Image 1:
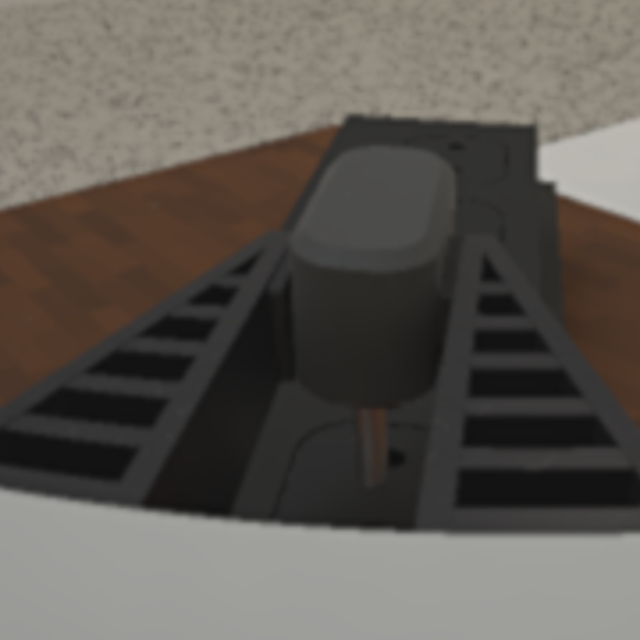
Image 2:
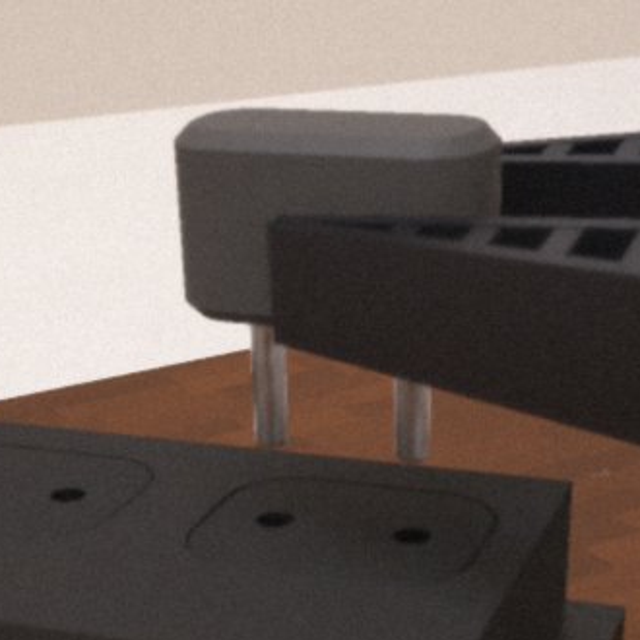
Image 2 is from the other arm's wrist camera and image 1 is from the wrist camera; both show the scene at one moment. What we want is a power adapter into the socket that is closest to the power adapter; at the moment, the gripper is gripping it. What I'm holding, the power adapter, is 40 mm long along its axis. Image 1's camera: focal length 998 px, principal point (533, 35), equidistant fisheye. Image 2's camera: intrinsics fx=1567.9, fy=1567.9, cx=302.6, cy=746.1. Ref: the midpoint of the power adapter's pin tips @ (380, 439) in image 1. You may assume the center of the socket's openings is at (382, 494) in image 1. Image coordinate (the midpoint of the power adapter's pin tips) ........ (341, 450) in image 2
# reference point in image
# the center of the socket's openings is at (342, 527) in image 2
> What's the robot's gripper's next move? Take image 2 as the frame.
It's lined up and straight, so push it straight in.
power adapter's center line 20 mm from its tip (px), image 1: (379, 323)
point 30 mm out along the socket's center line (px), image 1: (379, 327)
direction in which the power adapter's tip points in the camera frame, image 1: [-0.06, 0.97, 0.23]
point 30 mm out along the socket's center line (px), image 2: (337, 298)
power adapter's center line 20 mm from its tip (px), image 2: (338, 293)
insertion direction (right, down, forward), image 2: [0.03, 0.85, 0.52]
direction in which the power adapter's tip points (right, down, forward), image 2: [0.03, 0.85, 0.52]
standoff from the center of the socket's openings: 10.7 mm
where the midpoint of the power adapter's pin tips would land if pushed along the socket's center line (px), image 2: (342, 527)
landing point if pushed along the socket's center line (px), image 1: (381, 495)
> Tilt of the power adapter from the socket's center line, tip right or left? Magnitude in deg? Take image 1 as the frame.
0°
